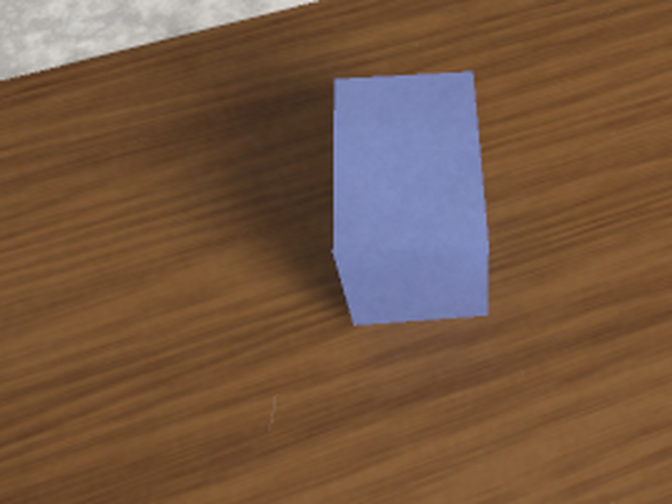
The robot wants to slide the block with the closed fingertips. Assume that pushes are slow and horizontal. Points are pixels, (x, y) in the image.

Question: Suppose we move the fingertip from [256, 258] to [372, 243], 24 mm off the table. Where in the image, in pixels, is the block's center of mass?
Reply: [412, 200]

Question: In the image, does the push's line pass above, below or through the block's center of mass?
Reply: Below it

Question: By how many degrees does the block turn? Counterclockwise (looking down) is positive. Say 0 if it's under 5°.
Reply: 18
